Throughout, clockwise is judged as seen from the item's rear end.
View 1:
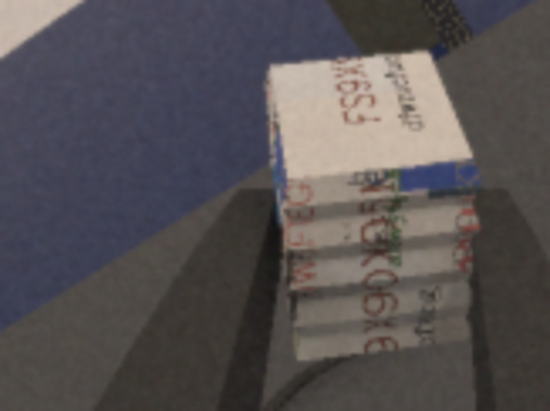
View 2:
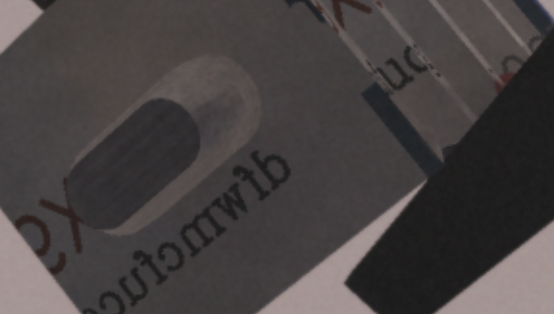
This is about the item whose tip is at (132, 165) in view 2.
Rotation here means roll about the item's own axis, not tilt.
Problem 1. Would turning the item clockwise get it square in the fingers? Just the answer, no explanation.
Yes

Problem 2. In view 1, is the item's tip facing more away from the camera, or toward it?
Away
